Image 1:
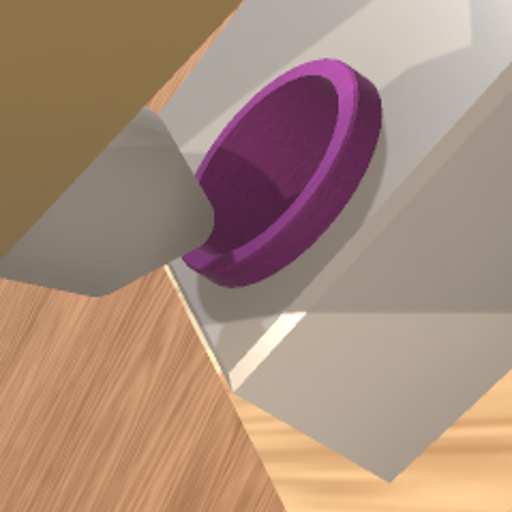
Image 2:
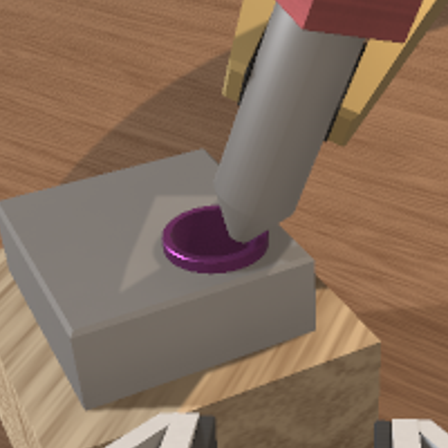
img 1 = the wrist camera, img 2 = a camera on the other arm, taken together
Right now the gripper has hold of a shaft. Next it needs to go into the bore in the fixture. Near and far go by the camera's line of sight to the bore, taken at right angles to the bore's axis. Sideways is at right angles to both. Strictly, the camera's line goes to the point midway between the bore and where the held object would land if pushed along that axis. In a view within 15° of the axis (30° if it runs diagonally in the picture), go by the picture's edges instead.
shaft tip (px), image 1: [196, 223]
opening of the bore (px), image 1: [257, 165]
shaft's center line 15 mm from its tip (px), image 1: [116, 202]
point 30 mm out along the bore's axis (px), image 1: [94, 57]
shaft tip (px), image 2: [239, 235]
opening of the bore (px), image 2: [215, 231]
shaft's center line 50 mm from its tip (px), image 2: [289, 102]
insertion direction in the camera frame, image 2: [0.01, 0.80, 0.60]
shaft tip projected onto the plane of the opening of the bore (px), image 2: [240, 244]
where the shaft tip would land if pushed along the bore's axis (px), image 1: [215, 235]

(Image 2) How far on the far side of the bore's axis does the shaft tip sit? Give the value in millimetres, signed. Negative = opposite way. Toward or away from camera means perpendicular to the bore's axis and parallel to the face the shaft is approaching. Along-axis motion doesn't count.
-8.9

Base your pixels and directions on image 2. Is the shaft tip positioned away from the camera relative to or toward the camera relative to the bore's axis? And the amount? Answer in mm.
toward, 8.9 mm

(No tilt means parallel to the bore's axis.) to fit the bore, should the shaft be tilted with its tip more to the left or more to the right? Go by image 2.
right
